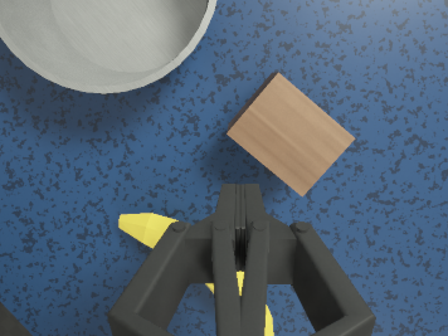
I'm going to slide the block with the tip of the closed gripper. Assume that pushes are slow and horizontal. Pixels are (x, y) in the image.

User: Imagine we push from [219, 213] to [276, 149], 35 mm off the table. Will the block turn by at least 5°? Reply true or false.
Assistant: false
